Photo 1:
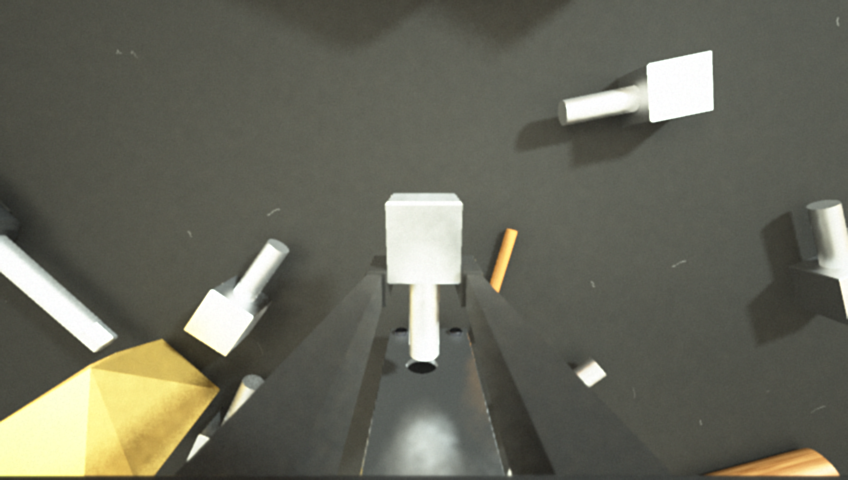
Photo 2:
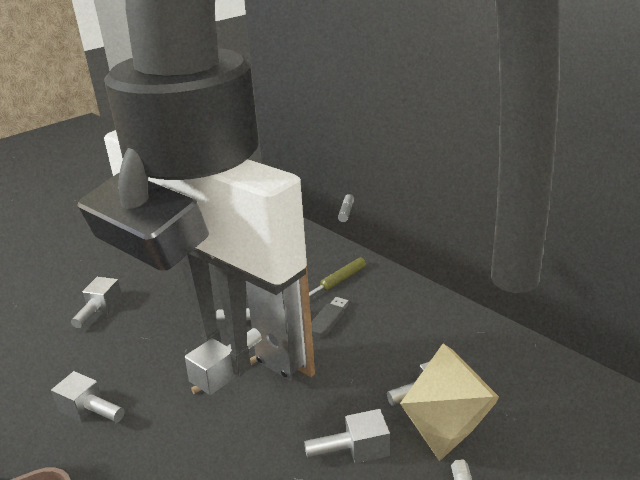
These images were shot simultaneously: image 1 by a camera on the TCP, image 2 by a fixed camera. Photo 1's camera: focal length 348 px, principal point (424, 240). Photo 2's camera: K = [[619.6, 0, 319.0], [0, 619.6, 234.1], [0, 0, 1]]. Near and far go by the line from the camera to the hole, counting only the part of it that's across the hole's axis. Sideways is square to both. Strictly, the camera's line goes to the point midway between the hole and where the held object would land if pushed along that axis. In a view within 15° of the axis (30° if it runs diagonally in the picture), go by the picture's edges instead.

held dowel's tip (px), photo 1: (423, 352)
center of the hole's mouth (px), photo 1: (421, 364)
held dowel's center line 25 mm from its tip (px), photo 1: (423, 281)
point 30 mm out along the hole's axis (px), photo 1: (421, 289)
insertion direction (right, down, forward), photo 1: [0.00, 0.98, 0.21]
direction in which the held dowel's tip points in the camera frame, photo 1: [0.00, 0.97, 0.25]
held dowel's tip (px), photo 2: (256, 334)
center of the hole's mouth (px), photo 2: (272, 340)
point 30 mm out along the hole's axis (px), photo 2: (241, 364)
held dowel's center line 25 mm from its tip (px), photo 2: (228, 353)
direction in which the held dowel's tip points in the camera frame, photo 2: [0.64, -0.39, 0.66]
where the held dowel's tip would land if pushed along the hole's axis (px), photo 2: (269, 324)
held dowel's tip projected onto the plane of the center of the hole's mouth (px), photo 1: (423, 387)
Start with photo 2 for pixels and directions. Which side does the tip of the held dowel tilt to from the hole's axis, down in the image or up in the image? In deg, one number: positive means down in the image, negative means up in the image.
+2
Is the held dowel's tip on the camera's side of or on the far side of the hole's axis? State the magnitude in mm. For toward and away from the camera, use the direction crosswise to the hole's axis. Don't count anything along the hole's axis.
9.6 mm to the camera's side
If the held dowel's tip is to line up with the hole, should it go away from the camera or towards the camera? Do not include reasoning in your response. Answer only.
away
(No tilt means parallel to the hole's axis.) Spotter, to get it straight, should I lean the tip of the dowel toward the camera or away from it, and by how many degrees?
Toward the camera, 2°
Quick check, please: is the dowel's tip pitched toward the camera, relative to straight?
No
